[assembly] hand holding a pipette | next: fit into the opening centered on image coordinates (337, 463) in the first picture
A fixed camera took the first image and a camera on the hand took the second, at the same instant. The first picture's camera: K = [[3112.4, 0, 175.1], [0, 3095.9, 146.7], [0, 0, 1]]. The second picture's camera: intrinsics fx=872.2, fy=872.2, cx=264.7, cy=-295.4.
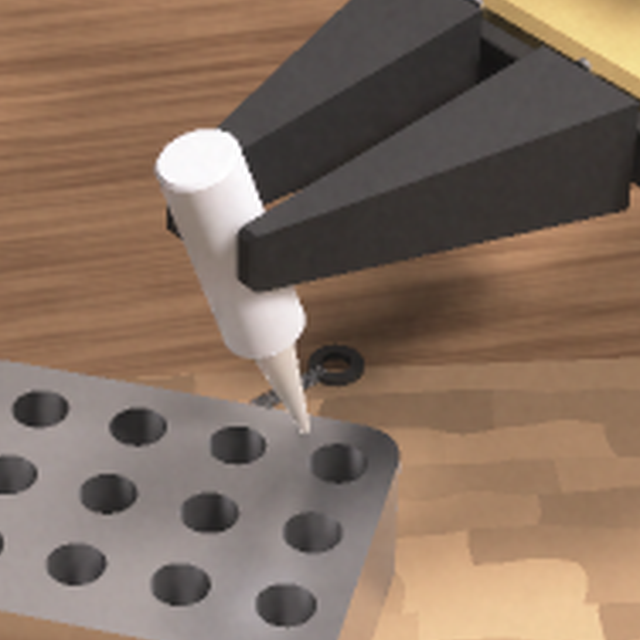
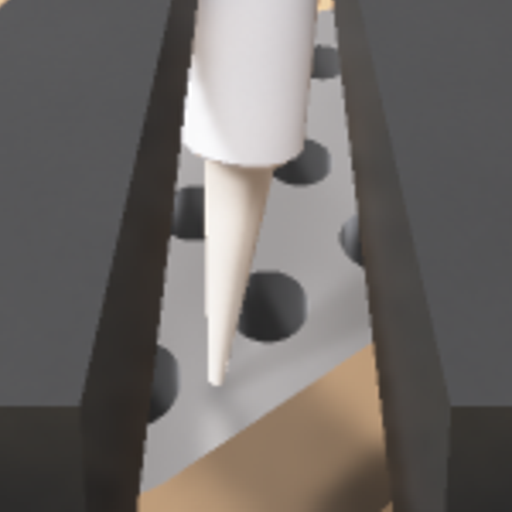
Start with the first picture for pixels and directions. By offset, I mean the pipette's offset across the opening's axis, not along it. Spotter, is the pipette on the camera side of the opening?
No

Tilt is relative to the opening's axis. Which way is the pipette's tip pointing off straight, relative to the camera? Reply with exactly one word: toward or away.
away

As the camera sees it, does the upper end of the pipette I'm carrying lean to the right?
No

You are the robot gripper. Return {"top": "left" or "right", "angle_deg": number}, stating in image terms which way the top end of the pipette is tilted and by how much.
{"top": "left", "angle_deg": 16}

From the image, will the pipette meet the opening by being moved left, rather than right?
No

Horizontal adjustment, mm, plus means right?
7.4 mm

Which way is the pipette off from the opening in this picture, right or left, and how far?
Left, 7.4 mm
